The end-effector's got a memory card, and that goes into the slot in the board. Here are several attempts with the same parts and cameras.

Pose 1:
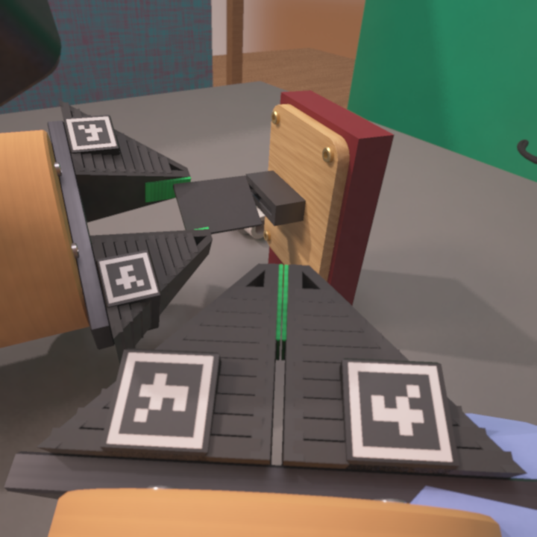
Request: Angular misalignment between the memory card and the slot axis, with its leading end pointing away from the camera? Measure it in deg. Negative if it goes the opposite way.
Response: 0

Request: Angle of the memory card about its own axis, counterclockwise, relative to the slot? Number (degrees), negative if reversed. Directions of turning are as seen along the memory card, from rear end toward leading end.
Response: -33

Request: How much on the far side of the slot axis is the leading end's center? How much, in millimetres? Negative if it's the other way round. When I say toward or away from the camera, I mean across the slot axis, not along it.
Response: 0.0

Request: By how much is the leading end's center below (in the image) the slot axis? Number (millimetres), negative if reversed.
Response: 0.2
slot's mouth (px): (259, 198)
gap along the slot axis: 3.0 mm

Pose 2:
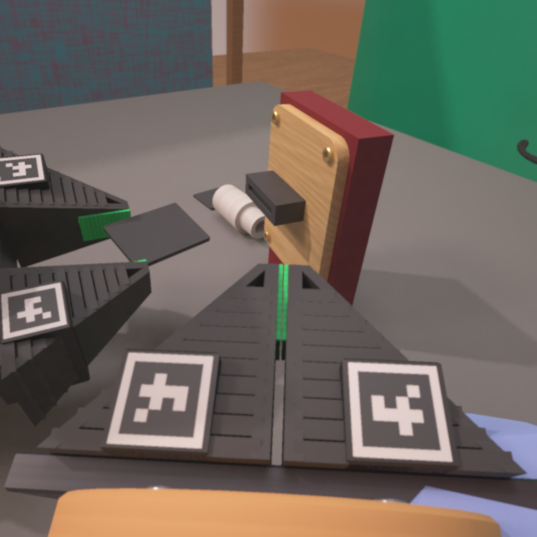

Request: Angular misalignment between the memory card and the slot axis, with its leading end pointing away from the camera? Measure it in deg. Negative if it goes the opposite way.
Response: 17

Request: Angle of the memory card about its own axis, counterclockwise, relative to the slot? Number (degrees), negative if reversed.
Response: -13

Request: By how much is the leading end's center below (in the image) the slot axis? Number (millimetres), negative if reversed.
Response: 4.5
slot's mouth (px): (259, 198)
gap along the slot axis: 30.8 mm

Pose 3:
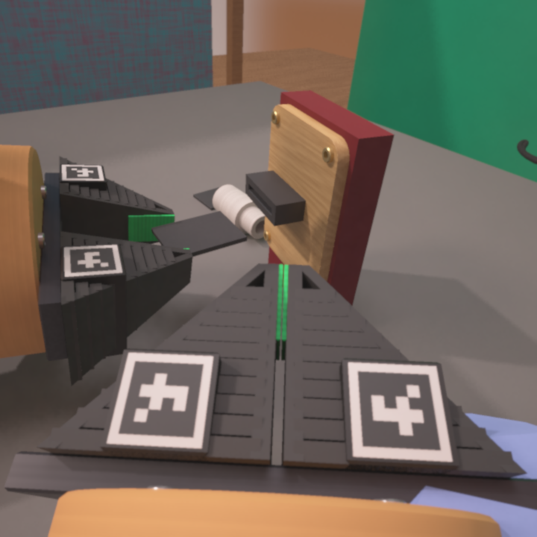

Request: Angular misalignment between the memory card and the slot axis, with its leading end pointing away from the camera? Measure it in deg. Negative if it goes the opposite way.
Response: 6

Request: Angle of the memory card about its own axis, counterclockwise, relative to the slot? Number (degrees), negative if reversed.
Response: 0

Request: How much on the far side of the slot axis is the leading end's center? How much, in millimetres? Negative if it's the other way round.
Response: 1.9

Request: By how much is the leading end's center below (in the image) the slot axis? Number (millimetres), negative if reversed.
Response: 9.2
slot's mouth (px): (259, 198)
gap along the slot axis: 13.2 mm

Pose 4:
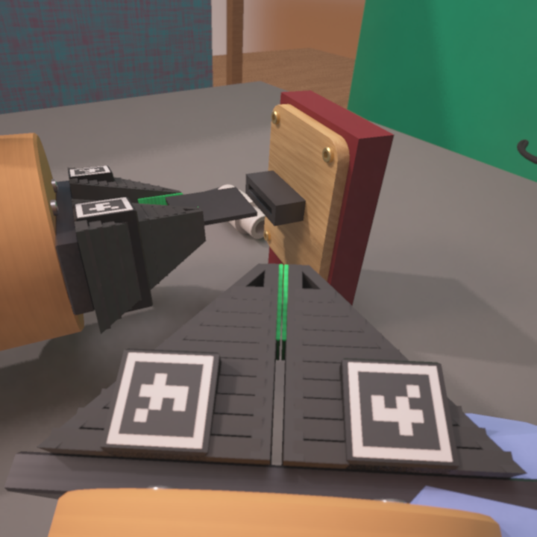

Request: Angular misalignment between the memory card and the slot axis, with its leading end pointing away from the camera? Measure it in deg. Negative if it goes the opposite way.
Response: 0

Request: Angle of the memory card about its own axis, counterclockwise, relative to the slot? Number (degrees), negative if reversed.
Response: 0

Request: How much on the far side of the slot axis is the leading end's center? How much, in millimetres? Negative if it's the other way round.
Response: 0.0

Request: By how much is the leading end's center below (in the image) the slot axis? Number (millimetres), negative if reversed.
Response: -0.1
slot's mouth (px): (259, 198)
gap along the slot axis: 6.0 mm

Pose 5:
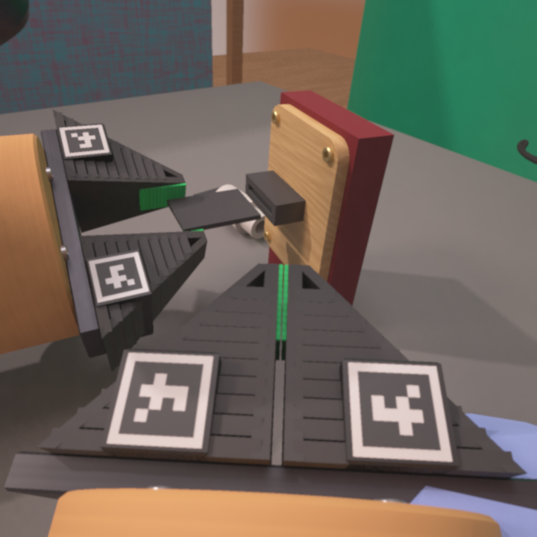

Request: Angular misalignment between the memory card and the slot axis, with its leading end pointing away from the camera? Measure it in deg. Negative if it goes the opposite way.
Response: 1

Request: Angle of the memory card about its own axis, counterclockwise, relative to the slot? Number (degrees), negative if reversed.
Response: -1

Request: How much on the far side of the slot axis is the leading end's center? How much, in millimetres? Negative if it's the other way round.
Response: -2.4

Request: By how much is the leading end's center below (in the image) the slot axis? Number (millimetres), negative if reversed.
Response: 1.1
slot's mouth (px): (259, 198)
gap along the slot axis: 6.0 mm

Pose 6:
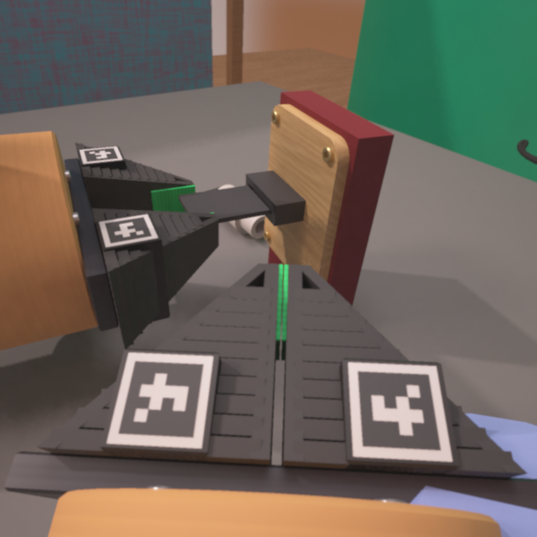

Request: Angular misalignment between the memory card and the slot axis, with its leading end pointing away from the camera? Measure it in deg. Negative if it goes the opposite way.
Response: 0

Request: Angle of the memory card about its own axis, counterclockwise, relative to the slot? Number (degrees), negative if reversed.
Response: 0

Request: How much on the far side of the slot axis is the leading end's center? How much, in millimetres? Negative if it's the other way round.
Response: 0.0

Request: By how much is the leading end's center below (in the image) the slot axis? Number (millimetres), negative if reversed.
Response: 0.0
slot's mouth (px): (259, 198)
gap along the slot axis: 0.5 mm
